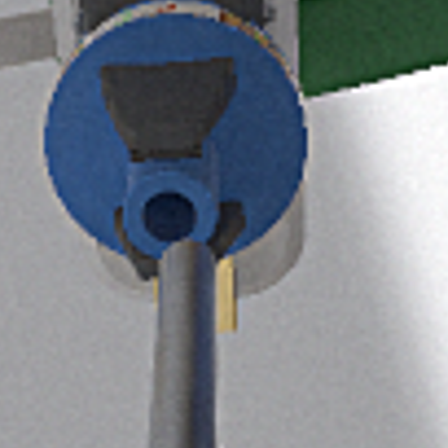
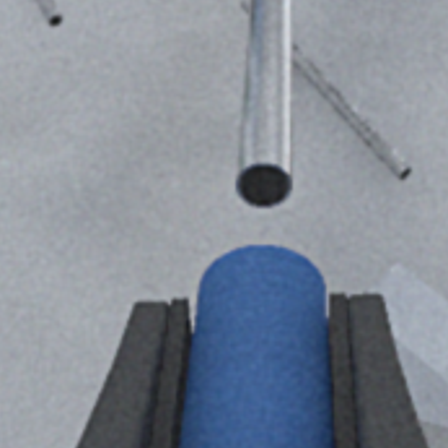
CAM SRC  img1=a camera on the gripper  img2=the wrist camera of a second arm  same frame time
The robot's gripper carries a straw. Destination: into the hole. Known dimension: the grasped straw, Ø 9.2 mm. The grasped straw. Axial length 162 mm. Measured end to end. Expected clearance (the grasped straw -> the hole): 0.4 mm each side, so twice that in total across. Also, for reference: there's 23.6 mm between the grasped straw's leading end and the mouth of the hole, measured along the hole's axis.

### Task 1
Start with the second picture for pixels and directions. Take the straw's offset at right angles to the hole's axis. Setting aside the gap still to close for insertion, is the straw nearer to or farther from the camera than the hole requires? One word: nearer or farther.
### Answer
farther
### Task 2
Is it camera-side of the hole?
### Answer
No.
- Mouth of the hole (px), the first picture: (169, 217)
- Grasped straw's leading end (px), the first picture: (188, 265)
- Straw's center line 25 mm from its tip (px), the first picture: (186, 334)
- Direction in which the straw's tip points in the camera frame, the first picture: [-0.02, -0.38, 0.93]
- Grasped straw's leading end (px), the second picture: (264, 185)
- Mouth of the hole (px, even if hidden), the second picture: (262, 291)
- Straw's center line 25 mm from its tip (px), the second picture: (267, 90)
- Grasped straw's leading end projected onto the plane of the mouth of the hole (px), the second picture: (259, 314)
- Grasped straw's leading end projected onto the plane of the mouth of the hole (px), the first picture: (191, 212)
